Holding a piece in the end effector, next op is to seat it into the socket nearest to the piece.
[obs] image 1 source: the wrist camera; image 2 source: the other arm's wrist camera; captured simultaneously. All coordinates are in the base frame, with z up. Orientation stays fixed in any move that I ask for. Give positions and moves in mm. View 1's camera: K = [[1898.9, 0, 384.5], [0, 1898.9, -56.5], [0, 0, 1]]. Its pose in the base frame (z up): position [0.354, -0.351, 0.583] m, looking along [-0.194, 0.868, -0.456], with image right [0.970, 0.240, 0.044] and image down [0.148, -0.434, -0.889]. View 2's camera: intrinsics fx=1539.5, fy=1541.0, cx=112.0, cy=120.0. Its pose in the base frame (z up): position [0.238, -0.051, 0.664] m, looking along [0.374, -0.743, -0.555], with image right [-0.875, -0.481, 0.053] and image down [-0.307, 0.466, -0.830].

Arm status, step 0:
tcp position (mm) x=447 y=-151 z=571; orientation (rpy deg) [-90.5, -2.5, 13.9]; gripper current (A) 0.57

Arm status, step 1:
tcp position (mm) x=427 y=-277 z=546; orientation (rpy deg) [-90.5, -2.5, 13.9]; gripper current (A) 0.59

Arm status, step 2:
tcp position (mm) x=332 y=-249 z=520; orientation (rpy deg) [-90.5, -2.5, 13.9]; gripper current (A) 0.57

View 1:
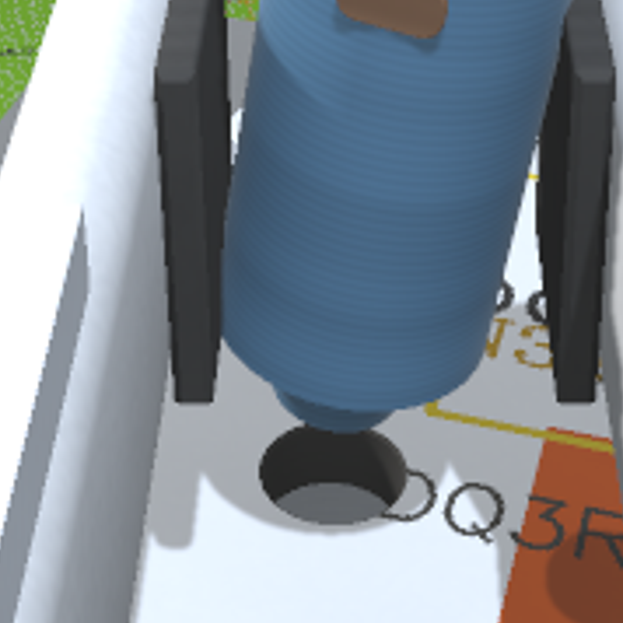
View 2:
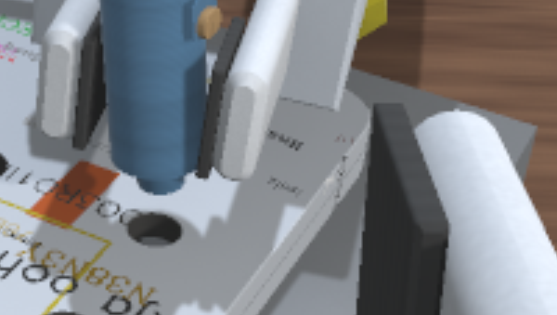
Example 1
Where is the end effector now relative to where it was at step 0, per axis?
x=-115 y=-98 z=-51
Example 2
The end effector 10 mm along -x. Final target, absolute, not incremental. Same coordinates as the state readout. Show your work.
Now at x=332 y=-249 z=520
Move by x=-10 y=0 z=0
x: 332 - 10 = 322
y: -249 + 0 = -249
z: 520 + 0 = 520
Answer: x=322 y=-249 z=520
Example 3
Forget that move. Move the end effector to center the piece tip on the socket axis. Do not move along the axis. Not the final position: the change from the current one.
x=0 y=2 z=0
